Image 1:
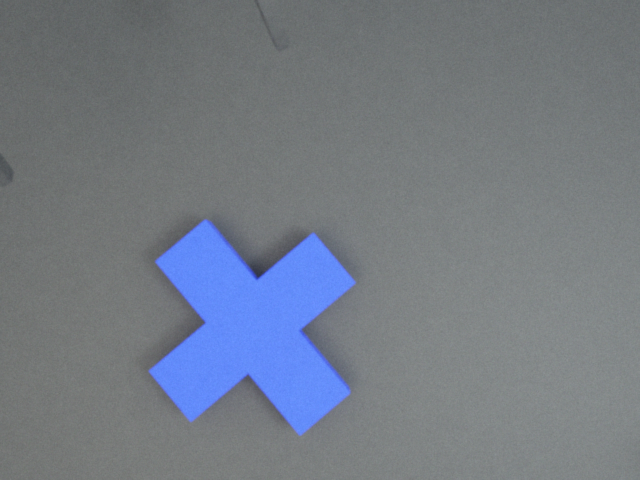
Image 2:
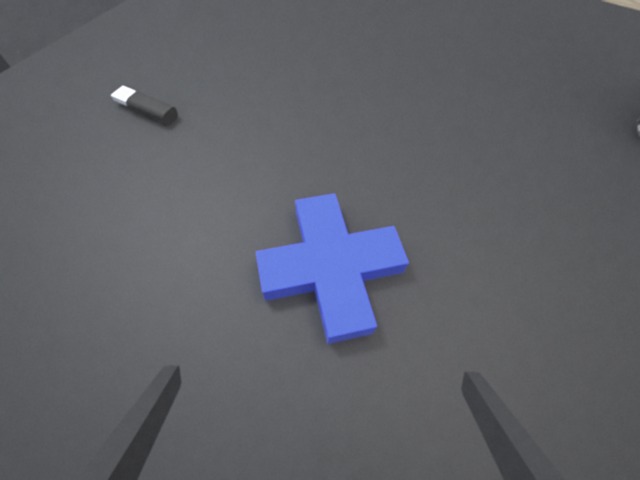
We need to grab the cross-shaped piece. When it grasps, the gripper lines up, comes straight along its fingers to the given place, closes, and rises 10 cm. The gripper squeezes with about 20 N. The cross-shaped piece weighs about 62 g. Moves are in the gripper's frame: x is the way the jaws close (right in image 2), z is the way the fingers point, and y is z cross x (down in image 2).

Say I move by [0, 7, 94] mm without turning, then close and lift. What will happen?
It slips out of the fingers as they lift.

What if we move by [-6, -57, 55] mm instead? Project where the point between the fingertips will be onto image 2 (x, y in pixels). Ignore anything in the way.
[310, 190]

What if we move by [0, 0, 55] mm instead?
[321, 302]

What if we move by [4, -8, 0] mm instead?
[336, 357]

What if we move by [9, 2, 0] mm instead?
[347, 381]
